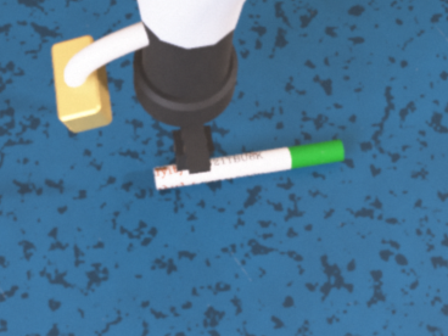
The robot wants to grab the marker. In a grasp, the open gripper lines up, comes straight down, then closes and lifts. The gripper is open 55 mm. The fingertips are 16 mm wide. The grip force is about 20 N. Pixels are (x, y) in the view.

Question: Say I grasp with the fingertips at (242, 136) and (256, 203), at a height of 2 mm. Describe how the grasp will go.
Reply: It's held firmly, and lifts cleanly.
